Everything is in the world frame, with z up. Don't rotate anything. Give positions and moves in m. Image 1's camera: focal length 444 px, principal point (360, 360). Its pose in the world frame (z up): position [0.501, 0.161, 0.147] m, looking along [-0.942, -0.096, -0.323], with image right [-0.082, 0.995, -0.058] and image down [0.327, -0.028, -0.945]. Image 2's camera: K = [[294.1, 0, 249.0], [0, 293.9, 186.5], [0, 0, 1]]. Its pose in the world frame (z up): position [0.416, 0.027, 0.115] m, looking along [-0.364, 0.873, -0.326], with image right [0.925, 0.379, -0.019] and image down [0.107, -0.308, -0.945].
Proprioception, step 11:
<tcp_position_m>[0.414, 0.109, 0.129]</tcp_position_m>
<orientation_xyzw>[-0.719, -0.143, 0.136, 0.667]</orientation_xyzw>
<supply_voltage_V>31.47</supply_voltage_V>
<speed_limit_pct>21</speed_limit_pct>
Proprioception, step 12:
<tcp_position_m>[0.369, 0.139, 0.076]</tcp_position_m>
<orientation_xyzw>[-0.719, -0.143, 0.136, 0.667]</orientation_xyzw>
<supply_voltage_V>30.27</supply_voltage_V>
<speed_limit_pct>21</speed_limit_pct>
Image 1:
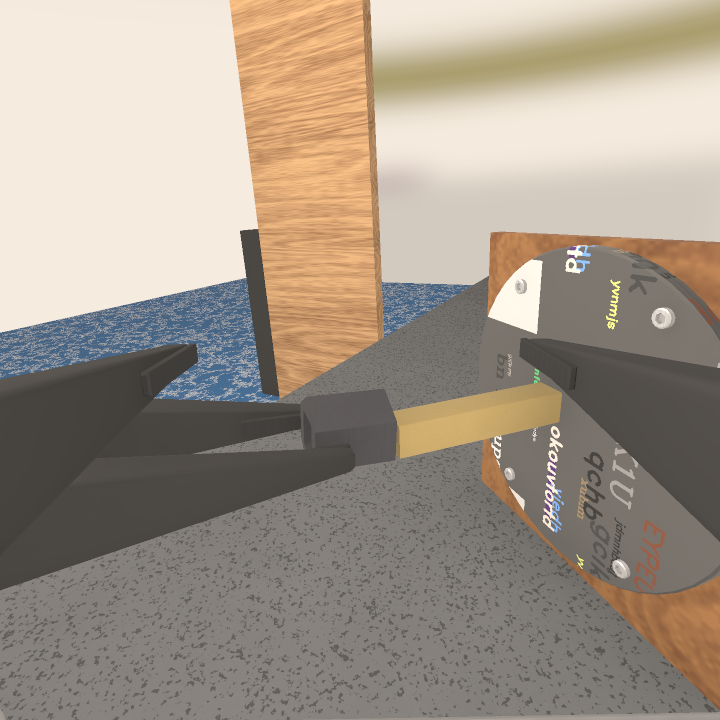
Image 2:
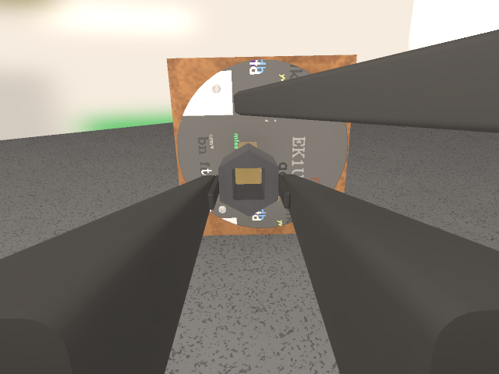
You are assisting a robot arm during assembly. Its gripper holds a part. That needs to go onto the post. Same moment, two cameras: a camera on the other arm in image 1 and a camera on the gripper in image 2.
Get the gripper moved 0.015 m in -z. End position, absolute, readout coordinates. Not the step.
[0.369, 0.139, 0.061]
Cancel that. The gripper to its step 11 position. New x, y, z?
[0.414, 0.109, 0.129]
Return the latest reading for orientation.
[-0.719, -0.143, 0.136, 0.667]
